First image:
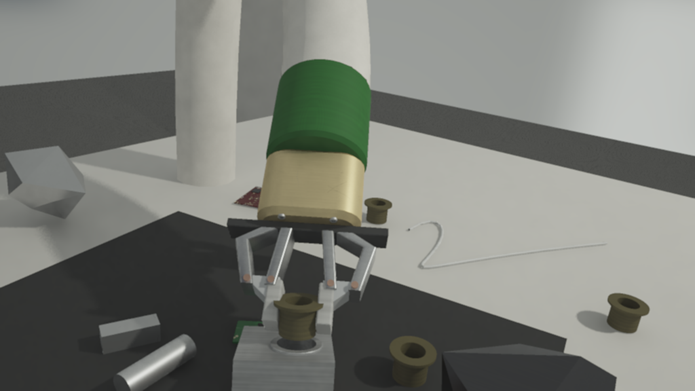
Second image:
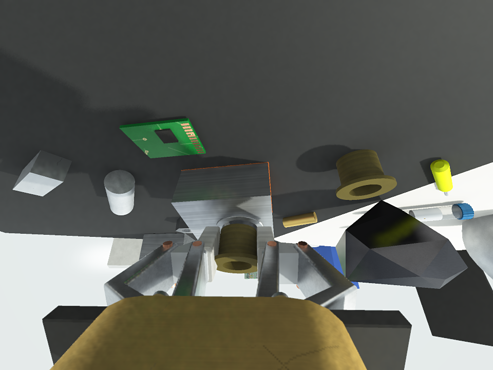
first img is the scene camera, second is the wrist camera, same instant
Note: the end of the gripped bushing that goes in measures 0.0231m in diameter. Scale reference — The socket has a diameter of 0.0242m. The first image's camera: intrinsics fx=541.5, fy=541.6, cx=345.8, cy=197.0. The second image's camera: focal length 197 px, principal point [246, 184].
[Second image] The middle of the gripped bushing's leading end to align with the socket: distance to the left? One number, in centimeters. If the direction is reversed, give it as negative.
-0.1

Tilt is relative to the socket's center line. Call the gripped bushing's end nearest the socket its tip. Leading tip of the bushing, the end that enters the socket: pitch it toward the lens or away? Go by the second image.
Away

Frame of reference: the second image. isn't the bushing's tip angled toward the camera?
yes

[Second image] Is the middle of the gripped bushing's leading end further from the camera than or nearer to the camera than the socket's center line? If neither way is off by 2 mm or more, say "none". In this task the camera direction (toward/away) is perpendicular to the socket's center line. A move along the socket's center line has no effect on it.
nearer
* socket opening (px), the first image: [296, 343]
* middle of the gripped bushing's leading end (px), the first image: [297, 333]
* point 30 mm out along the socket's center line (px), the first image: [299, 295]
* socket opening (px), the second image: [240, 229]
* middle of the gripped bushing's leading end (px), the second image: [238, 232]
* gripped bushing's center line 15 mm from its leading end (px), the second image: [237, 255]
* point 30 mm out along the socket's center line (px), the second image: [237, 276]
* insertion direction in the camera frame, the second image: [0.02, -0.75, 0.66]
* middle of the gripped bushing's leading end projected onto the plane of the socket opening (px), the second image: [239, 225]
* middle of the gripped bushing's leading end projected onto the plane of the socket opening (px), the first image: [296, 340]
